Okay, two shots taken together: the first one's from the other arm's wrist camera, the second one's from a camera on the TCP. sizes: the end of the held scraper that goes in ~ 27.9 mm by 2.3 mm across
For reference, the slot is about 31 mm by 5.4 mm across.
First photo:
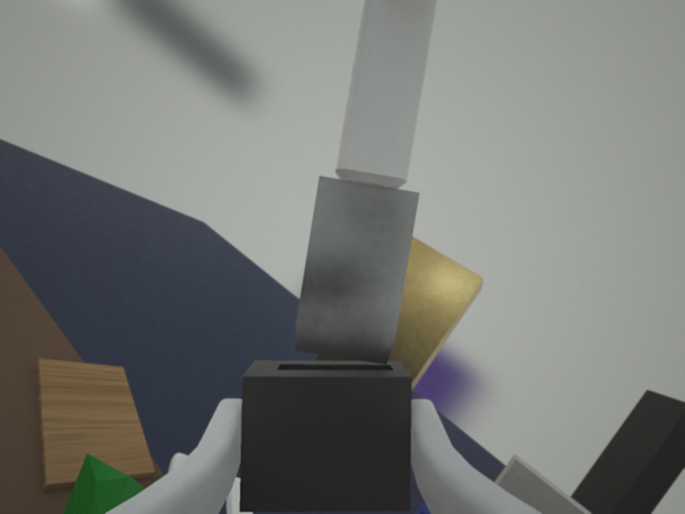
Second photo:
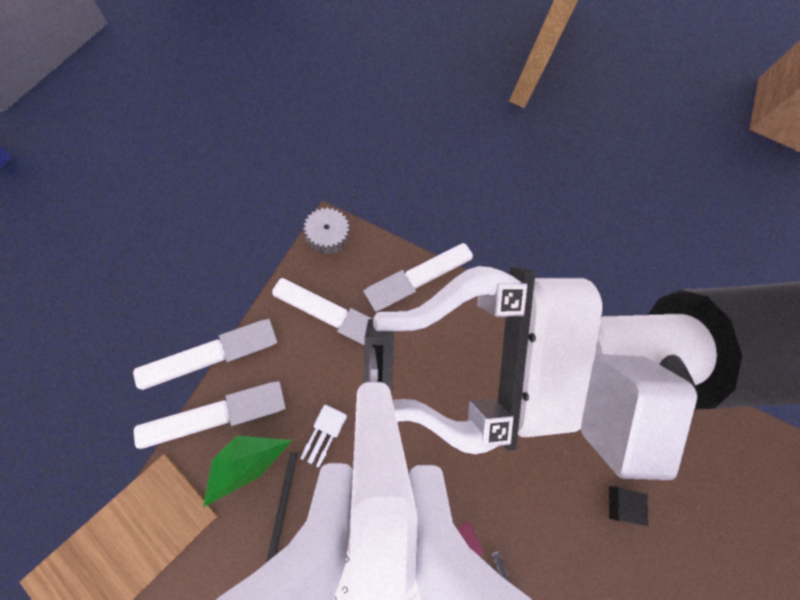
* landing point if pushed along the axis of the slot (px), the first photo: (341, 364)
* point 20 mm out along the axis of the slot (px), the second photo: (375, 393)
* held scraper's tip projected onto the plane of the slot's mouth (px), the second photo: (371, 372)
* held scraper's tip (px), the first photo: (341, 357)
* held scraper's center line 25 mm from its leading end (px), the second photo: (372, 388)
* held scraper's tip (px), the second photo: (370, 373)
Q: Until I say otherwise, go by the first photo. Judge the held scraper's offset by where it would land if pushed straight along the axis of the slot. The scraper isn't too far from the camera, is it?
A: Yes, it is.
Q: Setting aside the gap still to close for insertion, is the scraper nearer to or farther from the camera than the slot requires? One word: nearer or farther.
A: farther
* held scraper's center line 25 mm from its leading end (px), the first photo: (355, 269)
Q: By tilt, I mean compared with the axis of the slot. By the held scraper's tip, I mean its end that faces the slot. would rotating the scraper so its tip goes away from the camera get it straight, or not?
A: no
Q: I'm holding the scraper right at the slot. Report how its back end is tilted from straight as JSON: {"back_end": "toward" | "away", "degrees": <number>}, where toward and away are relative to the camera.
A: {"back_end": "toward", "degrees": 3}
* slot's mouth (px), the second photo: (377, 375)
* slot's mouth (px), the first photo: (335, 367)
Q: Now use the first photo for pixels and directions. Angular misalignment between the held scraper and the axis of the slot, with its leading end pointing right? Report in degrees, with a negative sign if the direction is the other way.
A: -8
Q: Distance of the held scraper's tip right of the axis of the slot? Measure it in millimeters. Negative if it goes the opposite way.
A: 1
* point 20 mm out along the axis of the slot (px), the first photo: (336, 293)
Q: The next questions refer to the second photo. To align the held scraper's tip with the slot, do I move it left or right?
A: right
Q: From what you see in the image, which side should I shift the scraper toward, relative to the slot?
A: The right
